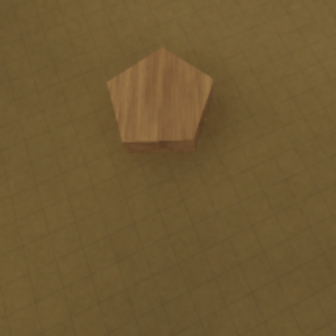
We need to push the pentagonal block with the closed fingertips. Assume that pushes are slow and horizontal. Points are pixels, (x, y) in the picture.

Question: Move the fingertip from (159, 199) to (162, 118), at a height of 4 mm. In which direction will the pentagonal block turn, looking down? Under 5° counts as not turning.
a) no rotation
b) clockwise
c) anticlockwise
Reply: a
